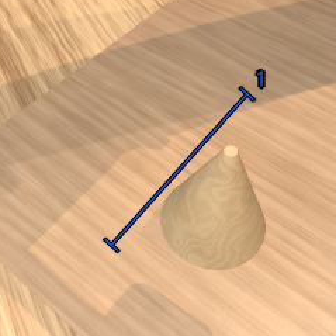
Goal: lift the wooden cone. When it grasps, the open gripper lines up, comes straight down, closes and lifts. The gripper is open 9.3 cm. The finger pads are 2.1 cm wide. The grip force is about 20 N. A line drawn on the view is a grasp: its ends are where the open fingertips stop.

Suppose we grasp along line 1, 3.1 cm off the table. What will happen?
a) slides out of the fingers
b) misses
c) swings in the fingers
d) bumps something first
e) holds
a
